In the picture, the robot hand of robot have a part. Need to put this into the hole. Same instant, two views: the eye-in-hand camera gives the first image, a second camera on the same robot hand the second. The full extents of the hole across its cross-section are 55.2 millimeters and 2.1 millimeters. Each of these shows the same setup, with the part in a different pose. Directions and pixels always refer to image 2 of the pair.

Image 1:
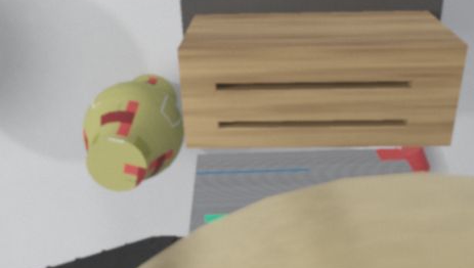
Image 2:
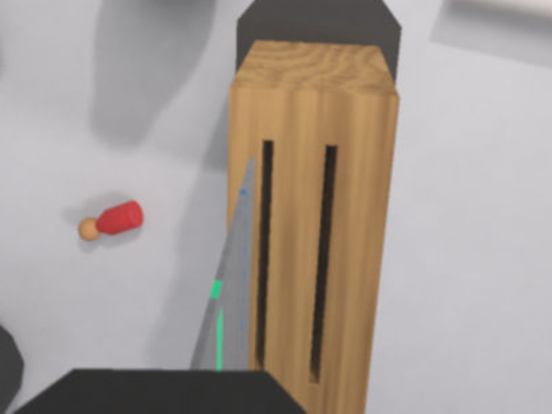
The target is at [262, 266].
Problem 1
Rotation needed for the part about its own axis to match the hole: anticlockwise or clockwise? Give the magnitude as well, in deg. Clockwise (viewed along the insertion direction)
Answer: 0 degrees
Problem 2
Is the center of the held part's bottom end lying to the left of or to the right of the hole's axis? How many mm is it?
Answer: 2 mm left
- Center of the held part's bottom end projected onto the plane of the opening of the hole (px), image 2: [258, 244]

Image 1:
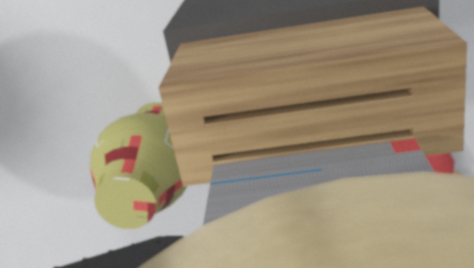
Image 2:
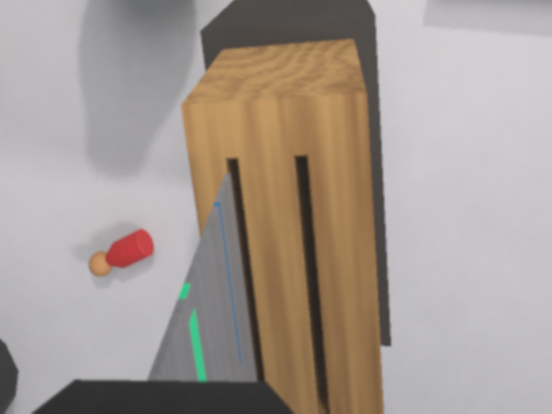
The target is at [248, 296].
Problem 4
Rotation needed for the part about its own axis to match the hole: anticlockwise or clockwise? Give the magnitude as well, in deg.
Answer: 0 degrees
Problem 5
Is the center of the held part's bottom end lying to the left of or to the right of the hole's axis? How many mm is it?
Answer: 0 mm
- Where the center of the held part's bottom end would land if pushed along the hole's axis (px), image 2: [248, 296]

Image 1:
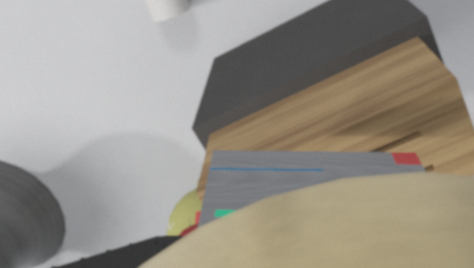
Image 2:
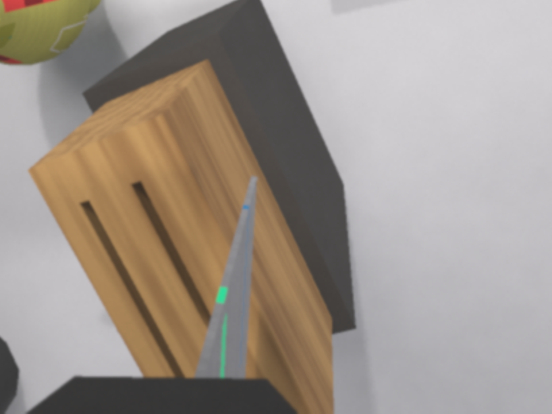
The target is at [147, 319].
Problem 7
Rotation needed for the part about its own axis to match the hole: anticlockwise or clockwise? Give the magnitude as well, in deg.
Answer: 27 degrees anticlockwise
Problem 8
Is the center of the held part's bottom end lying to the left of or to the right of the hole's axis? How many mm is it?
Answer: 17 mm right
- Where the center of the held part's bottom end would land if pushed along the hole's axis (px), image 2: [251, 289]
